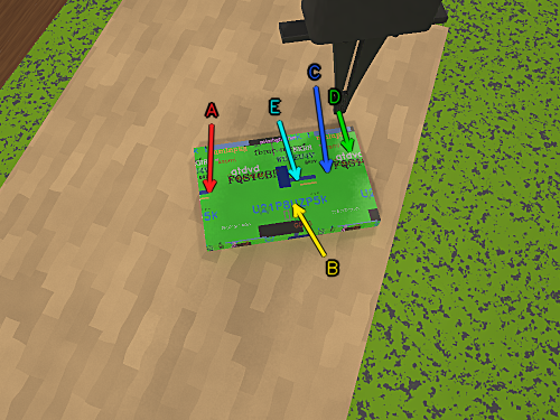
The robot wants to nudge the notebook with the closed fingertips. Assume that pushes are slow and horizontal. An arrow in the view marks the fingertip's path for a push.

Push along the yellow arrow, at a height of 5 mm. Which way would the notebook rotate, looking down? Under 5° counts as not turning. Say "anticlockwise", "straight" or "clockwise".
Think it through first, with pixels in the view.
The push goes from (324, 255) to (294, 206).
In the view, it goes mostly up.
The center of mass is at (283, 186).
The push's line passes through the center of mass.
Pushing up, through the center of mass, slides it with almost no turn.
Answer: straight
